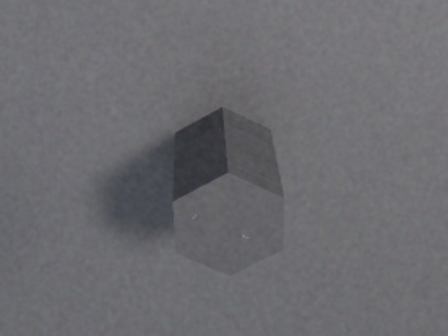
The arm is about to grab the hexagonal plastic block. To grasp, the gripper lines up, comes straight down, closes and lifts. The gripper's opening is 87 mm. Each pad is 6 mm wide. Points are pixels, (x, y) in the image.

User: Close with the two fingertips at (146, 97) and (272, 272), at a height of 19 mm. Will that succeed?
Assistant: Yes
